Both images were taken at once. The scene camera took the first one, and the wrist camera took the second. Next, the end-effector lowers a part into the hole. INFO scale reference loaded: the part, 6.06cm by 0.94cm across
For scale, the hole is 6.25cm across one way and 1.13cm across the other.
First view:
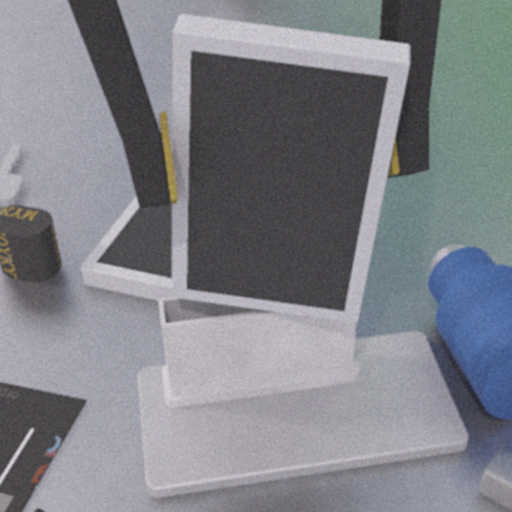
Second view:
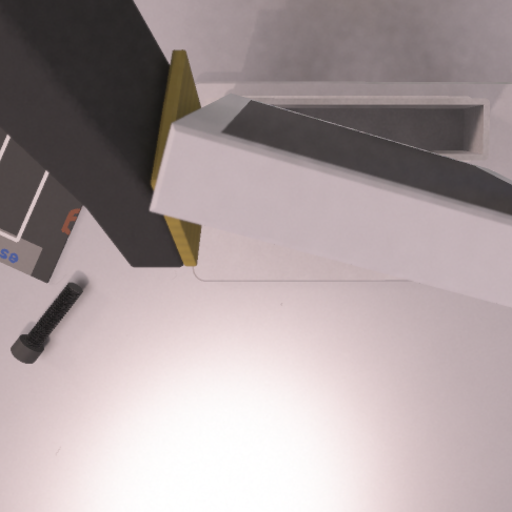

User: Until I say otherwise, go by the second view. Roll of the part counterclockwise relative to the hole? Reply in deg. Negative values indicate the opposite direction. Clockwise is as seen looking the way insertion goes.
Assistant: -16
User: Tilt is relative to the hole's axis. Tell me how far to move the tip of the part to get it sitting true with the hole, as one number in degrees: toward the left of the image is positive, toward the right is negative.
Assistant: -5°
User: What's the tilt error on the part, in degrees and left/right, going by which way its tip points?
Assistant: 5° left
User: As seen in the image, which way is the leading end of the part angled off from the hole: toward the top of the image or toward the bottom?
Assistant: top
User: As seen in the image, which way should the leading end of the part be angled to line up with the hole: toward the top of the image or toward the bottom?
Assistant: bottom
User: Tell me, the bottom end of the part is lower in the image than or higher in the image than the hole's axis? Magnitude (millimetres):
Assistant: Lower, 5 mm
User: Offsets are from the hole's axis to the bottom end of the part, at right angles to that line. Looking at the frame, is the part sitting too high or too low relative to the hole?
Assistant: Too low
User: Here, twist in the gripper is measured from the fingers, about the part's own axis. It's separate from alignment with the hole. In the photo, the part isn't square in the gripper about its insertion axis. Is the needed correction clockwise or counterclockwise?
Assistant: Counterclockwise
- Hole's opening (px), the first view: [257, 299]
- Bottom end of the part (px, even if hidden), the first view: [266, 301]
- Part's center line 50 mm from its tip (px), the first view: [278, 180]
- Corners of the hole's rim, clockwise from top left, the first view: [162, 300], [345, 277], [352, 299], [165, 323]
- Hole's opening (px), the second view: [347, 129]
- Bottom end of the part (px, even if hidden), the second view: [356, 151]
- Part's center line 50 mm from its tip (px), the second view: [384, 183]
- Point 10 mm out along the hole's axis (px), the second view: [347, 129]
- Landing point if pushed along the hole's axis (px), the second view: [356, 151]
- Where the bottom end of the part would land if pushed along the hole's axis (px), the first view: [266, 309]
